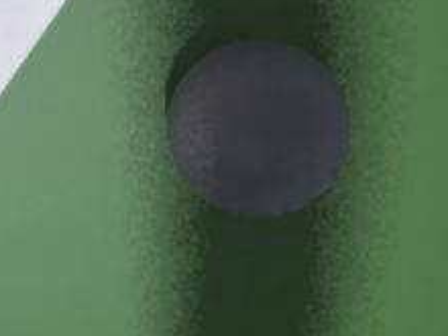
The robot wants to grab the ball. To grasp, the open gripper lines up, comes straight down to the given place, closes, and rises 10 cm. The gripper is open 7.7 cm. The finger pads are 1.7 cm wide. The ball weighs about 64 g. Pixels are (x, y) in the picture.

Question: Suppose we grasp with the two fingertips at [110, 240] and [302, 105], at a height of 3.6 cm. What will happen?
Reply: A finger hits the ball on the way in.
